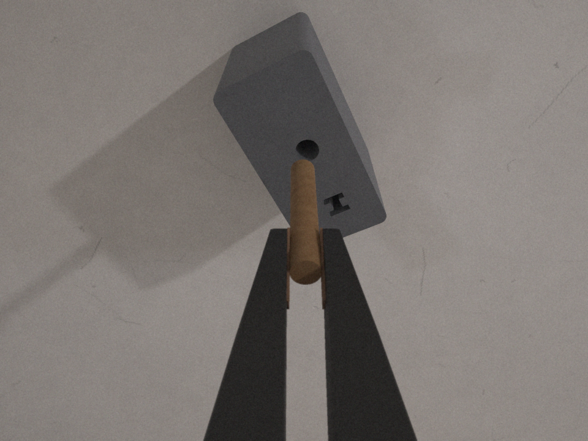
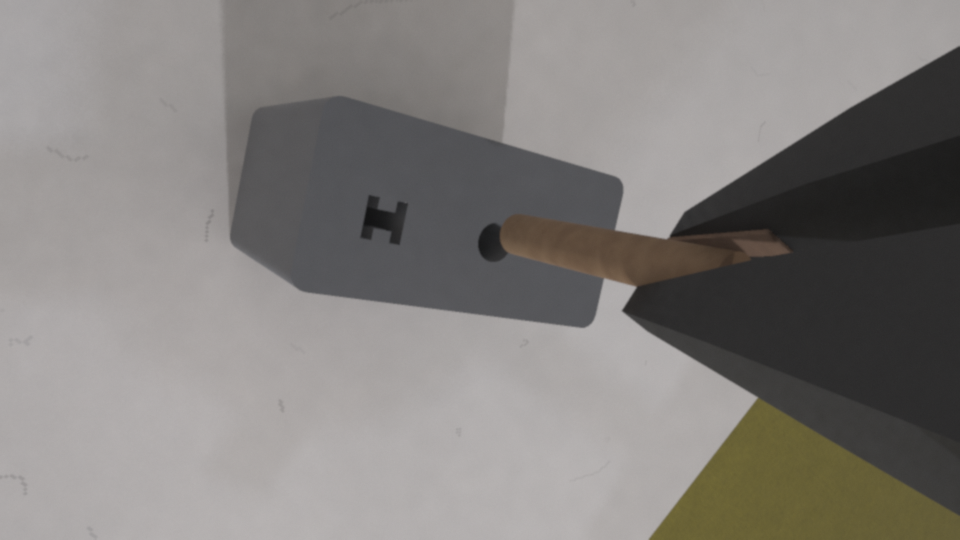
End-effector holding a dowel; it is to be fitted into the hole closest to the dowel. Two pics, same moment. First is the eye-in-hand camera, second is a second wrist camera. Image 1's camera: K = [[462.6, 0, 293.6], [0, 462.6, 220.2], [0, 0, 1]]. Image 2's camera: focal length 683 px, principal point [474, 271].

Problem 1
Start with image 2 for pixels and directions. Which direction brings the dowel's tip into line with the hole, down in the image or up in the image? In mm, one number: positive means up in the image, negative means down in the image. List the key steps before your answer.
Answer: Tip at [517, 234], hole at [494, 242]
Gap along the axis ≈ 8.4 mm
Pushed straight in, it lands at [491, 228]
Its miss has a component of 12.7 px up in the image
Scale that way ≈ 5.35 px/mm
Offset = 12.7 / 5.35 = 2.4 mm
=> -2.4

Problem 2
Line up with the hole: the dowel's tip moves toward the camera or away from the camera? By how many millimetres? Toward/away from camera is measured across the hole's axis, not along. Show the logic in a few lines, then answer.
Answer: Image 2: tip at [517, 234], hole at [494, 242]
Image 1: tip at [302, 170], hole at [307, 150]
Let g be the gap along the axis, d the offset away from image 2's camera, and s the offset downward in image 2
s ≈ -2.4 mm
In image 2 it looks 3.5 mm out along the axis: 0.55 g + 0.84 d + 0.01 s = 3.5
In image 1 it looks 5.7 mm out along the axis: 0.46 g - 0.83 d - 0.33 s = 5.7
Solving: g = 8.4 mm, d = -1.3 mm
=> 1.3 mm away
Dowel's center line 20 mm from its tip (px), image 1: [303, 206]
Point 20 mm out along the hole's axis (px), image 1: [308, 183]
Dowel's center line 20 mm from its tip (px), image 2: [591, 250]
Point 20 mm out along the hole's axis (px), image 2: [560, 258]
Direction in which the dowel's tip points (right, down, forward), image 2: [-0.51, -0.17, 0.85]
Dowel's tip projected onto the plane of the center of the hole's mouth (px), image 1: [302, 156]

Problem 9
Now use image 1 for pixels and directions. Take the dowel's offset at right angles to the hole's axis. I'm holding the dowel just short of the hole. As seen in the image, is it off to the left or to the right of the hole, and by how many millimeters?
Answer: To the left, 1.7 mm

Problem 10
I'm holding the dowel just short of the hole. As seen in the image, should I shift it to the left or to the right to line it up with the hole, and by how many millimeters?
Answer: To the right, 1.7 mm
